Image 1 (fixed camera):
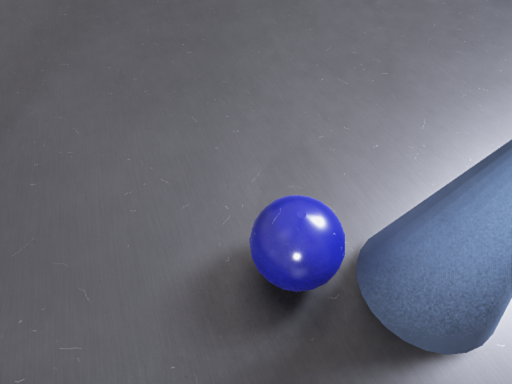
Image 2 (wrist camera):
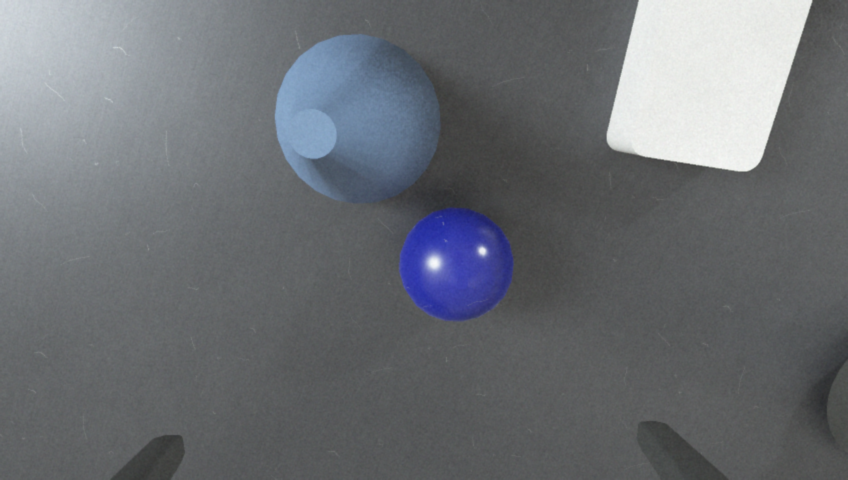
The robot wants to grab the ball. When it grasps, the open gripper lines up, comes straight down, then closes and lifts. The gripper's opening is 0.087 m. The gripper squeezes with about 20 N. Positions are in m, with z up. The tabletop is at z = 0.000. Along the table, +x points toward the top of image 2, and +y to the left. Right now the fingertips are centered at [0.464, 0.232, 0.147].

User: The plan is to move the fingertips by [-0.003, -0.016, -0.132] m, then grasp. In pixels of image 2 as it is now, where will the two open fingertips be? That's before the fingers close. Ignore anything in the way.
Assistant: [349, 257] and [540, 253]

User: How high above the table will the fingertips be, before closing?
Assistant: 0.016 m

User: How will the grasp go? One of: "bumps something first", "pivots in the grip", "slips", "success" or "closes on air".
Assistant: success

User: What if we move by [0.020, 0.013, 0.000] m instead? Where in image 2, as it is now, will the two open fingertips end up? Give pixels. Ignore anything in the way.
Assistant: [95, 351] and [579, 339]

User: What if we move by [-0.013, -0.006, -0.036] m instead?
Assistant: [271, 398] and [594, 389]

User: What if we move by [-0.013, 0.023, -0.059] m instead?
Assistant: [198, 356] and [476, 349]

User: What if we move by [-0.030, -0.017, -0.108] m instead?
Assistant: [346, 334] and [552, 329]

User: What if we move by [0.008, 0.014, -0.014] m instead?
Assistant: [141, 370] and [550, 359]

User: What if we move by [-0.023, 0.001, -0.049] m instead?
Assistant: [264, 403] and [553, 395]
